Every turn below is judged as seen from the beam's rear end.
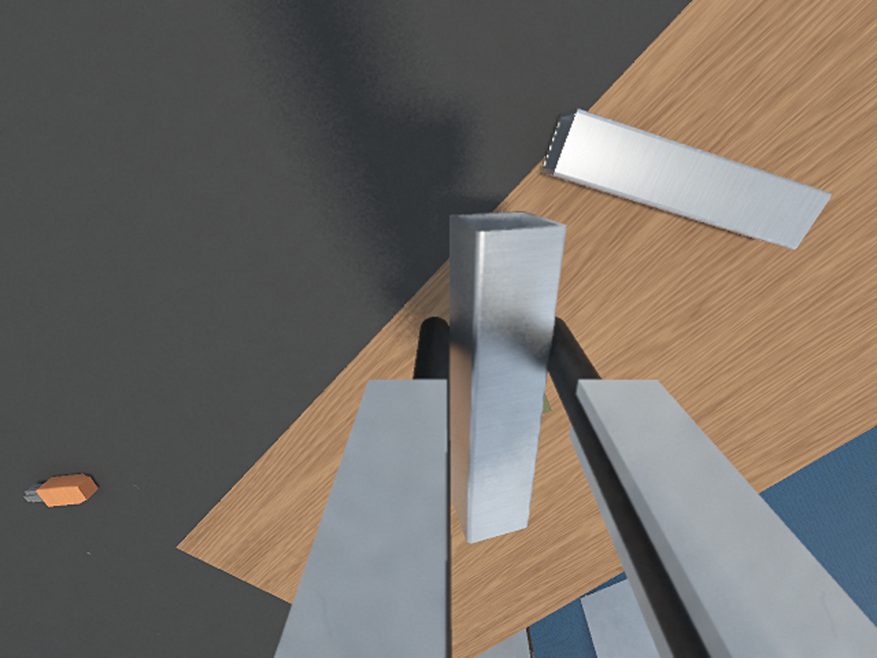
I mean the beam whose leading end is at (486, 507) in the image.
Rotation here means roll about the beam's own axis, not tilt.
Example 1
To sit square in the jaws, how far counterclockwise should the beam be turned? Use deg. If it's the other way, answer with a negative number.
-17
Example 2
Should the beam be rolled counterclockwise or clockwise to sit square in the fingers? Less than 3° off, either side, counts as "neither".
clockwise
